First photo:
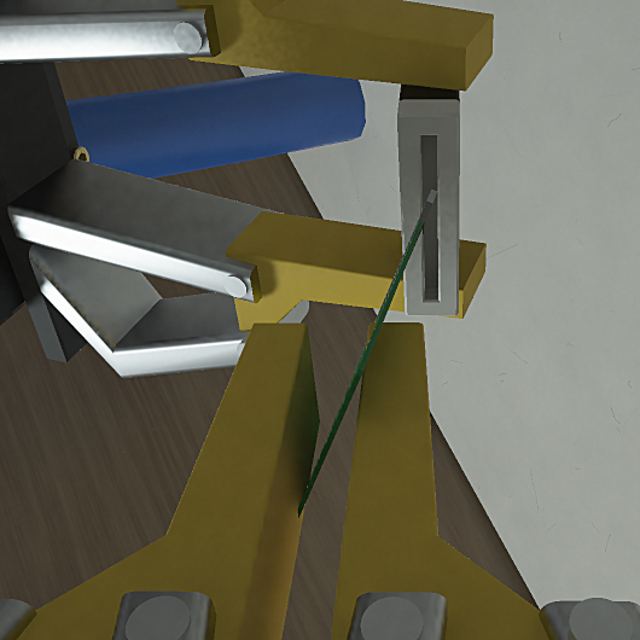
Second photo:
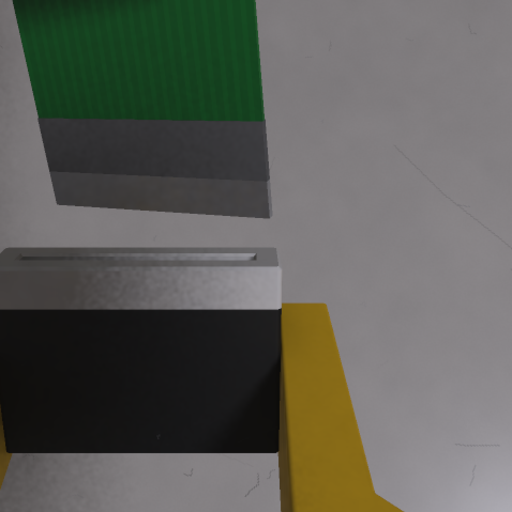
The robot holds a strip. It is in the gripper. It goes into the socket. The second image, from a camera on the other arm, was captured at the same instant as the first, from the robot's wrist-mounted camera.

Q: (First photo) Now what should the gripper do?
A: Tilt the strip's back end 9° to the right and 5° away from the viewer, pivoting on its leading end. Turn it 22° anticlockwise, as seen from its back end. Shift the strip 0.38 cm to the right and 0.36 cm toward the viewer. Then push it straight in.
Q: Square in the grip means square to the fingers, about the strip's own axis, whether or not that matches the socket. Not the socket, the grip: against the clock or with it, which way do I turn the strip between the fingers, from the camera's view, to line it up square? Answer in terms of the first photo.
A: against
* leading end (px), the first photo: [401, 267]
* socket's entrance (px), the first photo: [430, 224]
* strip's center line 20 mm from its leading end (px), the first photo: [370, 342]
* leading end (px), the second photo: [158, 209]
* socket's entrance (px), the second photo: [136, 256]
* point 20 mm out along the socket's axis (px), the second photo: [127, 78]
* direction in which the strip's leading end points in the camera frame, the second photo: [0.09, 0.87, 0.48]
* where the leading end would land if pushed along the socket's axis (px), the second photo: [161, 267]
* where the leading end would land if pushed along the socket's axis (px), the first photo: [403, 243]
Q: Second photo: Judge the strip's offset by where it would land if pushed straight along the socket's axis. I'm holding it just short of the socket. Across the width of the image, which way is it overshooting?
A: To the right.
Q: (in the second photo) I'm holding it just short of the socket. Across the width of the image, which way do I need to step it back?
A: To the left.
